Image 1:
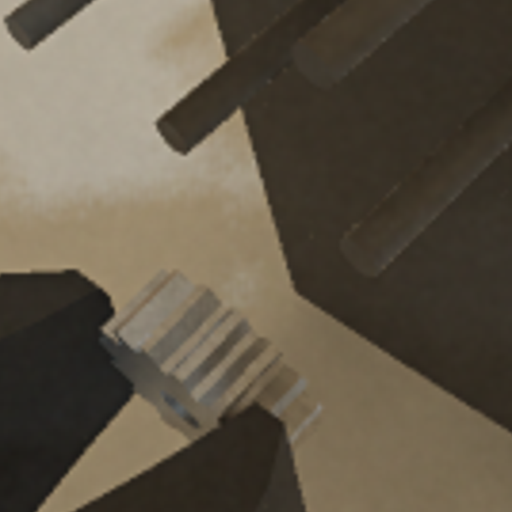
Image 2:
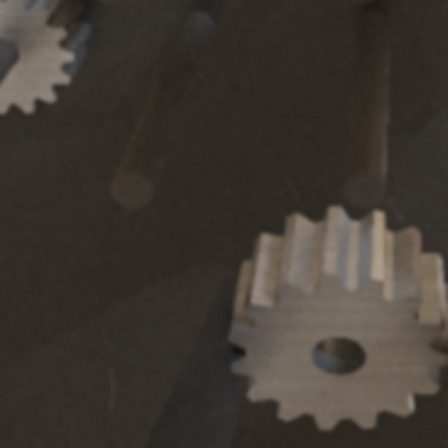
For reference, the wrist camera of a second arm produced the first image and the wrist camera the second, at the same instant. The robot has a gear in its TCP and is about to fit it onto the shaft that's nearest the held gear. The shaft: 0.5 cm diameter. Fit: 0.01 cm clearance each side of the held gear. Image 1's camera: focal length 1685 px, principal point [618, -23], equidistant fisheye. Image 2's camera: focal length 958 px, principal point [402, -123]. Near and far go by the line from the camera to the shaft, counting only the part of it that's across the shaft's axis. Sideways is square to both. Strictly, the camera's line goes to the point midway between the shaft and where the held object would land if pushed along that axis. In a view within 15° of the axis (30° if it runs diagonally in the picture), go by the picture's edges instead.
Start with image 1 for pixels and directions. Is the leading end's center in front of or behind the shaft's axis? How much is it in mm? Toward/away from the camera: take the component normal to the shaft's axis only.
0 mm
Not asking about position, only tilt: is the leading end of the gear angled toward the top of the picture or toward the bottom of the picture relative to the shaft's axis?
up
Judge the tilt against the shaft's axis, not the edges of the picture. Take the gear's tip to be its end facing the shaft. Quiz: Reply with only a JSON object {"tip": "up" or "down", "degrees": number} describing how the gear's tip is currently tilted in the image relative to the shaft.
{"tip": "up", "degrees": 2}
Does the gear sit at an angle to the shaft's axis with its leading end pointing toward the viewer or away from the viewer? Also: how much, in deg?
3° toward
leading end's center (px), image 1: [239, 348]
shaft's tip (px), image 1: [357, 257]
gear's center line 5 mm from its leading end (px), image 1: [204, 384]
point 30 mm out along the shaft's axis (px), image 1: [147, 460]
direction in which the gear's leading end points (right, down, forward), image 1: [0.58, -0.62, 0.53]
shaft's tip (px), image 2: [364, 190]
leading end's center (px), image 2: [343, 284]
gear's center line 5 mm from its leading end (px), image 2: [340, 325]
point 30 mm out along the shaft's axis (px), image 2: [352, 410]
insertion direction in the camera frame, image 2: [0.00, -0.36, 0.93]
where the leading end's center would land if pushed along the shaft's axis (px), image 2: [350, 187]
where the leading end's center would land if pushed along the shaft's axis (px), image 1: [345, 247]
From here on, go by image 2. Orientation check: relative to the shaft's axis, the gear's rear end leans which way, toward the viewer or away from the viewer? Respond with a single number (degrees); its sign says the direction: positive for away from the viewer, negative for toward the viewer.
+4
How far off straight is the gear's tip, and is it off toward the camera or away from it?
4°, toward the camera
